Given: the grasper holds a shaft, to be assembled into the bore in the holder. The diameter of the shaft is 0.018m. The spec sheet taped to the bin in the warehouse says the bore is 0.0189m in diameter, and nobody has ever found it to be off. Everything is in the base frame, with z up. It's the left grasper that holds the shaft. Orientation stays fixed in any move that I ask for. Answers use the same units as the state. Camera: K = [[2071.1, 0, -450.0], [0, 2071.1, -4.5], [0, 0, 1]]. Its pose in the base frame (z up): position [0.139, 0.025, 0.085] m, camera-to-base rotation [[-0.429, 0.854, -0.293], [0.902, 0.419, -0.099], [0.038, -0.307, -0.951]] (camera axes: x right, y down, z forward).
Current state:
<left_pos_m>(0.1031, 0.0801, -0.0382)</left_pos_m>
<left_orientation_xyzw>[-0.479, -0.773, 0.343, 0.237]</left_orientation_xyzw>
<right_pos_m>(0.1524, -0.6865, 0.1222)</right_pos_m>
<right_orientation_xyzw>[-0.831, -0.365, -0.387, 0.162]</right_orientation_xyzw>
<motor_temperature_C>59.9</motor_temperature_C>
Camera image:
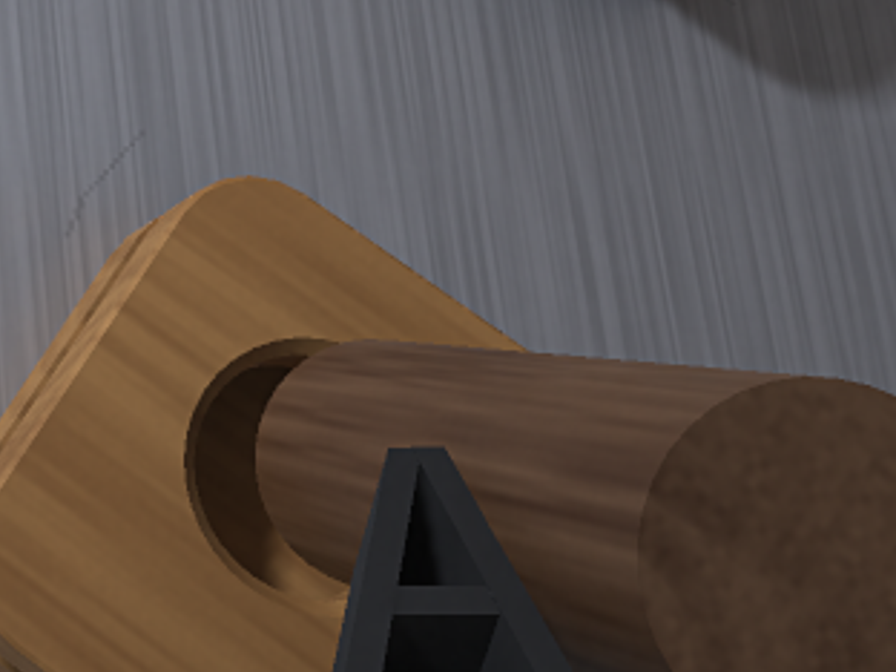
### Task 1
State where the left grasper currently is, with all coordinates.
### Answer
(0.1031, 0.0801, -0.0382)
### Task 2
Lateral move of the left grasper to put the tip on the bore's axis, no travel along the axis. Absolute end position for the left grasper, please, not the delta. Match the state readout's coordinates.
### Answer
(0.1030, 0.0800, -0.0382)
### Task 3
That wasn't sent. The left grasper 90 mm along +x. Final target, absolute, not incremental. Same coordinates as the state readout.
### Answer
(0.1931, 0.0801, -0.0382)
